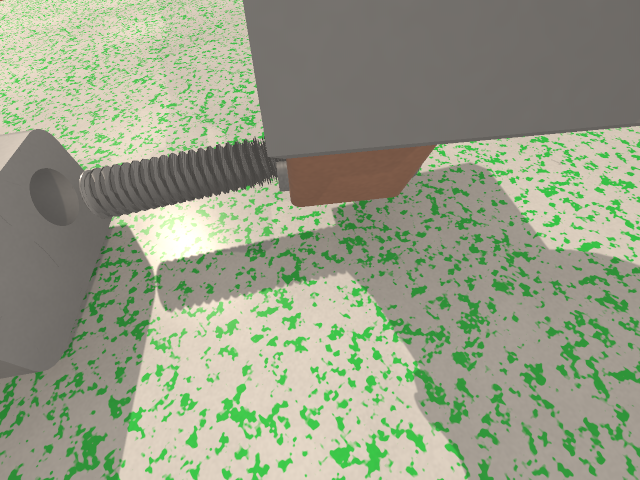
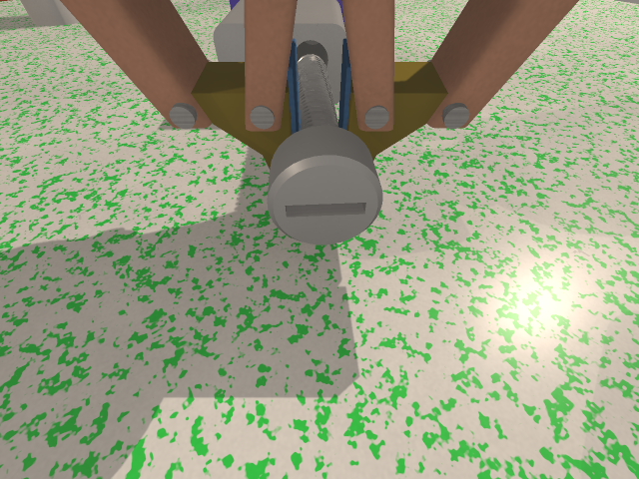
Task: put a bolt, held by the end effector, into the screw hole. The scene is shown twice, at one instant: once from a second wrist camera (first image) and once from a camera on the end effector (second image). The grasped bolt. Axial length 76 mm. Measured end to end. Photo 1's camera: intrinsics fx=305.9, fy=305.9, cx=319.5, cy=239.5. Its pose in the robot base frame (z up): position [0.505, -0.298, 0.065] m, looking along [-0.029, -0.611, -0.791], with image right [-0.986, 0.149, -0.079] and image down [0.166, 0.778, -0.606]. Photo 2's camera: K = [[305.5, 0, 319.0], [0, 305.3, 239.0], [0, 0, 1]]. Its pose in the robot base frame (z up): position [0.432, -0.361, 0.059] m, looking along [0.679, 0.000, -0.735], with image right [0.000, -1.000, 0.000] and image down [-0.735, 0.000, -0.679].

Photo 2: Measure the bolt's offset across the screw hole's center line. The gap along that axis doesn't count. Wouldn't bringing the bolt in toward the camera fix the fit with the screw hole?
Yes

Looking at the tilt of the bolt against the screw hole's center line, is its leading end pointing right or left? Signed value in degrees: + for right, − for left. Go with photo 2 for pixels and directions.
-3

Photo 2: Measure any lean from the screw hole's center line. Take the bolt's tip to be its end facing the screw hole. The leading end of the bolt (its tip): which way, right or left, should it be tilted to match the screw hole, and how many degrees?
Right, 3°

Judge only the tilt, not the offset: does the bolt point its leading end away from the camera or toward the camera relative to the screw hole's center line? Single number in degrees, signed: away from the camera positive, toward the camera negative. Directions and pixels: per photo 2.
1
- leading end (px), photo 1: [96, 195]
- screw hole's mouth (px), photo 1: [56, 197]
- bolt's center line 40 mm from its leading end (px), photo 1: [264, 160]
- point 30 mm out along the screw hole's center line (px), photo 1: [186, 176]
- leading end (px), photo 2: [310, 71]
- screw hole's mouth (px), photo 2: [310, 60]
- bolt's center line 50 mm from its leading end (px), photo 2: [318, 141]
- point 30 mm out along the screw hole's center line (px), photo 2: [308, 92]
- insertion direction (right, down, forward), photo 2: [0.00, -0.73, 0.68]
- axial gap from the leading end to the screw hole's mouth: 8.3 mm
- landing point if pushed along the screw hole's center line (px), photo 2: [311, 63]
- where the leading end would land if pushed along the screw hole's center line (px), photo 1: [60, 200]
